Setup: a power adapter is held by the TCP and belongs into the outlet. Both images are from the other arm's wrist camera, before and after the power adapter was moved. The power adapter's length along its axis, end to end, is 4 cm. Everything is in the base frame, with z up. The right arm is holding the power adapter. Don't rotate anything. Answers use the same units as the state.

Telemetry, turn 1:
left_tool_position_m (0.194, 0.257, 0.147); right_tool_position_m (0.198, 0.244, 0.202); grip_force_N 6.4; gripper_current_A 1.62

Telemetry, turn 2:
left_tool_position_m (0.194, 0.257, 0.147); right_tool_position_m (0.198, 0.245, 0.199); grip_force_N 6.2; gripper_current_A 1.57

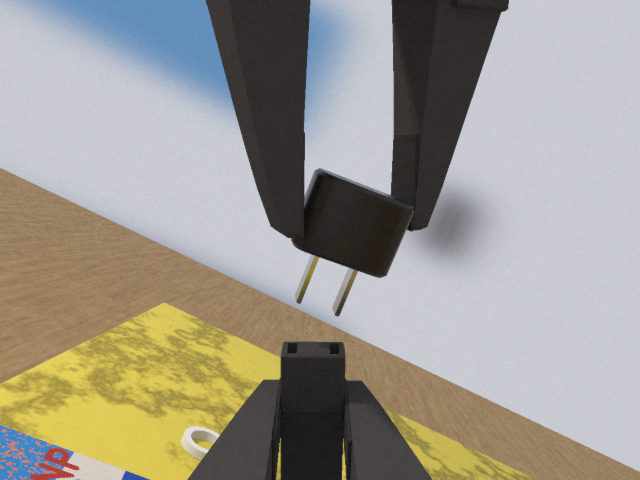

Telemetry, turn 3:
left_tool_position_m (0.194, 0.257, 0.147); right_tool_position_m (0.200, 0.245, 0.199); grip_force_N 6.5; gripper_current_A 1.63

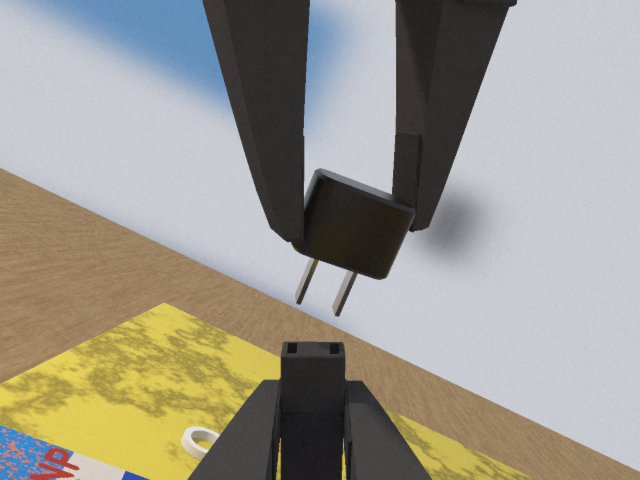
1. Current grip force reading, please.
6.5 N
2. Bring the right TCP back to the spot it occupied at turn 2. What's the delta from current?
(-0.002, 0.000, 0.000)
